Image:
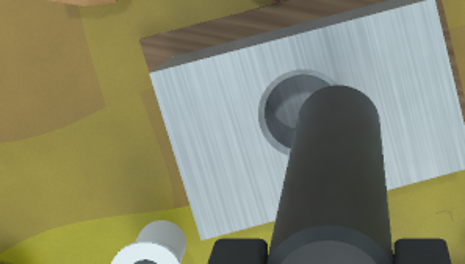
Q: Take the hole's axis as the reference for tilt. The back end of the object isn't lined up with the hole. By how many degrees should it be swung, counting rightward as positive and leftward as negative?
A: +4°
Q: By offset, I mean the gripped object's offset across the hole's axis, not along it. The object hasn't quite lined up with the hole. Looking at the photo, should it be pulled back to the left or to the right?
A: It should be pulled back to the left.
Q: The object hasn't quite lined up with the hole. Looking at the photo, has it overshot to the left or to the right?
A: It has overshot to the right.
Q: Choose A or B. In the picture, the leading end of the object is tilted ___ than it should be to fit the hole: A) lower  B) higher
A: B
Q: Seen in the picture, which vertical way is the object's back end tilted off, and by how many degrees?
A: Down, 8°
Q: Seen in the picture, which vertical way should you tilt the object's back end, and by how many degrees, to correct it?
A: Up, 8°
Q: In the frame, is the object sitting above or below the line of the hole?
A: Above
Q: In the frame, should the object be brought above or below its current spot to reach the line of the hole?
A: Below
